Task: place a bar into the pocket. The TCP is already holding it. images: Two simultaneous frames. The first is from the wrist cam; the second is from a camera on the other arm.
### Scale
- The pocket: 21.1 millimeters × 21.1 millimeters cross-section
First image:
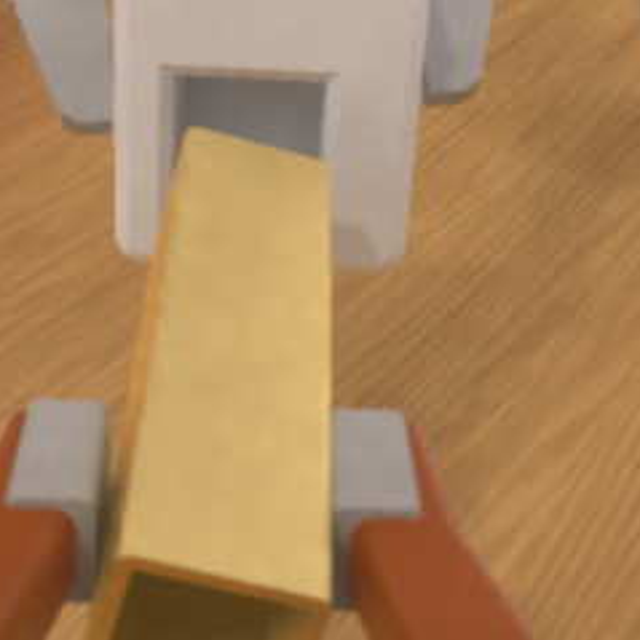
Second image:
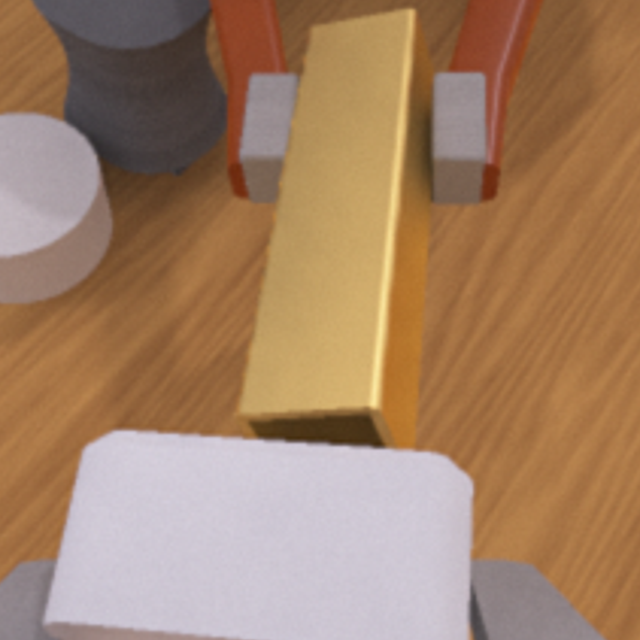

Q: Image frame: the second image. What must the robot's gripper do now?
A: Swing the bar's back end 7° nearer to the camera, pivoting on its tip. Turn it 14° anticlockwise, as seen from its back end. Move the bar 1 mm to the left and 3 mm nearer to the camera. Then guide it straight in.
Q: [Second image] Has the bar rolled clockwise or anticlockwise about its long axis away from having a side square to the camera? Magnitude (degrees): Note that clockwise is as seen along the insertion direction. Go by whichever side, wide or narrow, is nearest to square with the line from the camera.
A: 20° clockwise
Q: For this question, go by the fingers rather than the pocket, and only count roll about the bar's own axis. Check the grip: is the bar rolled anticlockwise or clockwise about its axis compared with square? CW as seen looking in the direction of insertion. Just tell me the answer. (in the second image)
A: clockwise
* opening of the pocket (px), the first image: [247, 155]
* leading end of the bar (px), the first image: [241, 207]
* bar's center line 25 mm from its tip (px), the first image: [231, 311]
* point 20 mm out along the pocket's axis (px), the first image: [242, 211]
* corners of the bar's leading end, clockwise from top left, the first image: [187, 124], [334, 163], [291, 284], [152, 249]
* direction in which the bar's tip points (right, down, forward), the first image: [0.04, -0.59, 0.81]
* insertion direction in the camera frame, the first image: [0.03, -0.48, 0.88]
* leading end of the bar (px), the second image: [325, 450]
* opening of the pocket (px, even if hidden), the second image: [312, 518]
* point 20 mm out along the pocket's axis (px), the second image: [328, 377]
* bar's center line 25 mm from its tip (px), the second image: [344, 304]
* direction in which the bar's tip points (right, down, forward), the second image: [-0.13, 0.78, -0.61]
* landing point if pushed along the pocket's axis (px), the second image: [317, 527]
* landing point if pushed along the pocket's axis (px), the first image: [244, 177]
